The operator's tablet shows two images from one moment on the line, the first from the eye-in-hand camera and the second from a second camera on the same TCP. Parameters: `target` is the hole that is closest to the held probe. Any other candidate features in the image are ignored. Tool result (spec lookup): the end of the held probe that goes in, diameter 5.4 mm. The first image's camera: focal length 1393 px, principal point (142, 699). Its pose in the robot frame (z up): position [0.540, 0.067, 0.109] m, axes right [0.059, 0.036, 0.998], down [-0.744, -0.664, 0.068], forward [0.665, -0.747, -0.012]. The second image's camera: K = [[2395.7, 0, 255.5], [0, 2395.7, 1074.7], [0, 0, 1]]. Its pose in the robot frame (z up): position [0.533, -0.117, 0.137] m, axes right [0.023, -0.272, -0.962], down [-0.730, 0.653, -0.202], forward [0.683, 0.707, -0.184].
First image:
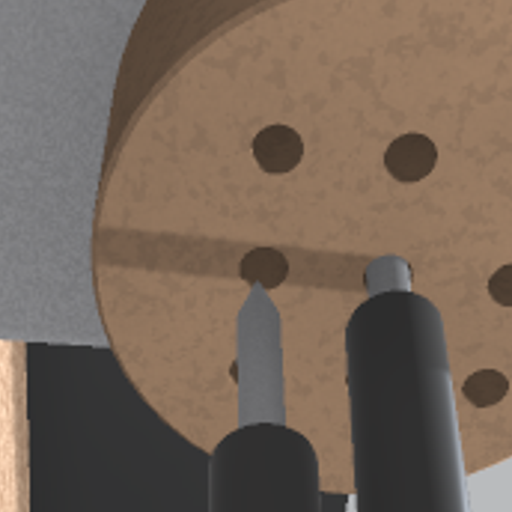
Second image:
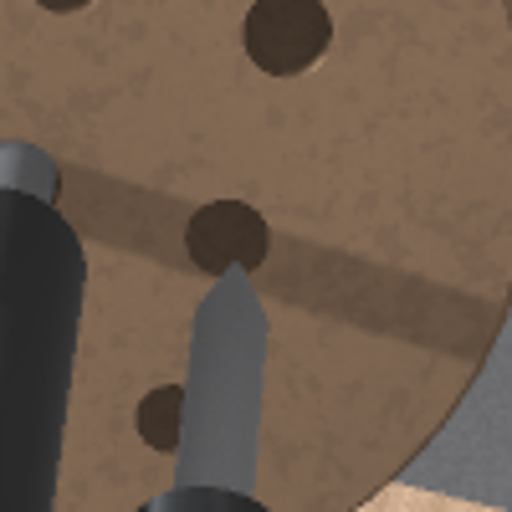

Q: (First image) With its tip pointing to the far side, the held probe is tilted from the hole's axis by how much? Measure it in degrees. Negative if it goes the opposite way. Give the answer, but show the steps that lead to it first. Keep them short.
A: Tip at (257, 284)
30 mm back along its center line: (262, 426)
If it were straight, that would be at (256, 429)
The difference has a component of 3.0 px to the near side
At about 7.2 px/mm, that's 3.0 / 7.2 = 0.4 mm
Its rear end leans asin(0.4 / 30) = 1° that way, so its tip points to the far side
Answer: 1
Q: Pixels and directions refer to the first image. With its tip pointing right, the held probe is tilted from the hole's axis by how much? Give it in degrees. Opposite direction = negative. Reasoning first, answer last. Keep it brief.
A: Tip at (257, 284)
30 mm back along its center line: (262, 426)
If it were straight, that would be at (256, 429)
The difference has a component of 5.6 px right
At about 8.9 px/mm, that's 5.6 / 8.9 = 0.6 mm
Its rear end leans asin(0.6 / 30) = 1° that way, so its tip points left
Answer: -1
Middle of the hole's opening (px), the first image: (263, 269)
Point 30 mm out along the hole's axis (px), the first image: (263, 410)
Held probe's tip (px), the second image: (236, 266)
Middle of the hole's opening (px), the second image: (227, 239)
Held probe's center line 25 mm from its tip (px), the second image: (217, 456)
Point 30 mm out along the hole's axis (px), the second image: (213, 461)
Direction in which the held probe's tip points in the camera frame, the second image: [0.05, -0.74, 0.68]
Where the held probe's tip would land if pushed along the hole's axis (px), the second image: (237, 241)
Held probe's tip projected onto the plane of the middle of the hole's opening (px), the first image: (257, 268)
